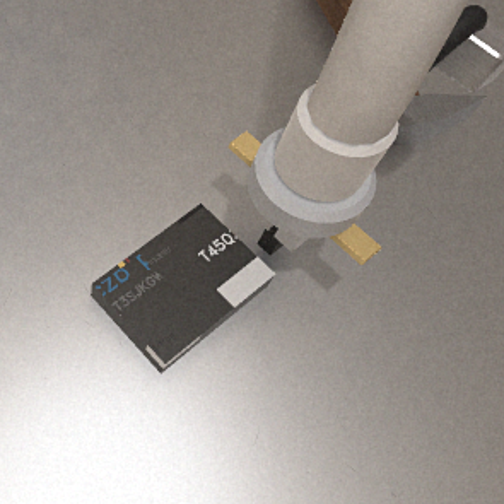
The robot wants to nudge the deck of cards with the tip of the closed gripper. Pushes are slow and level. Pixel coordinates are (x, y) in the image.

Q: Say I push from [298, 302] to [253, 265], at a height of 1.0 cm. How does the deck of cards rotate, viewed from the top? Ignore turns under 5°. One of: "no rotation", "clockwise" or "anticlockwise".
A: anticlockwise
